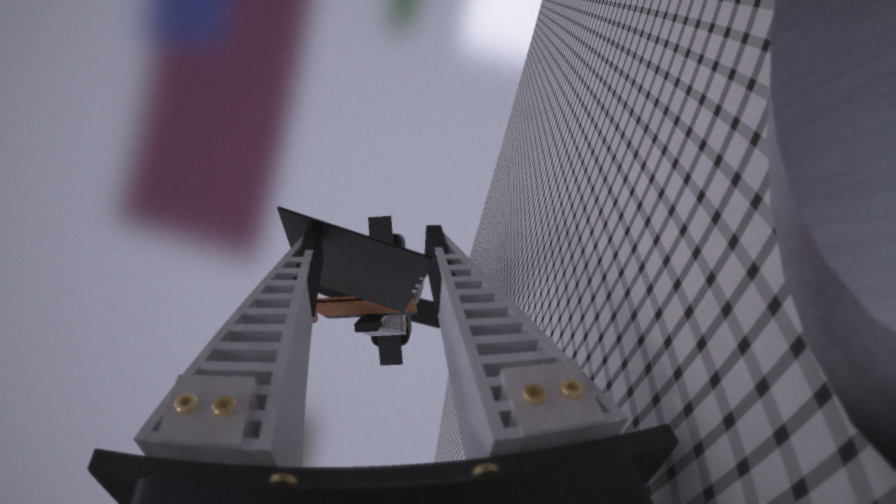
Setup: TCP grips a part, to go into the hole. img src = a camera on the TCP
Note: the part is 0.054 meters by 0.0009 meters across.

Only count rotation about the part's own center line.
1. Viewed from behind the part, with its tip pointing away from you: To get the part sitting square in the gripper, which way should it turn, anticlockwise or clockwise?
Anticlockwise

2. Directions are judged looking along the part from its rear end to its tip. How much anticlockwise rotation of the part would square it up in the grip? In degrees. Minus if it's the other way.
19

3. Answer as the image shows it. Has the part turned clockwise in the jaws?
Yes

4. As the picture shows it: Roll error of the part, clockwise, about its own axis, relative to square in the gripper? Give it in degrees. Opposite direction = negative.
19
